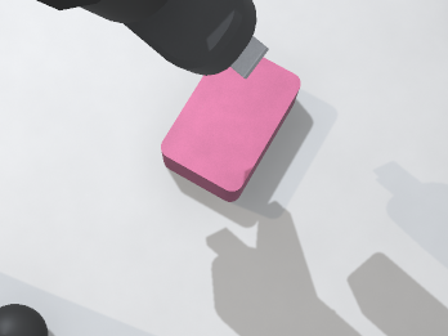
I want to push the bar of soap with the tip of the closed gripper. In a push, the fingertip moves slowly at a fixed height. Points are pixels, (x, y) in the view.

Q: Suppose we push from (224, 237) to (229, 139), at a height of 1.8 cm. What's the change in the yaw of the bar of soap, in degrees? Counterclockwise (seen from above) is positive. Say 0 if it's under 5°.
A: 0
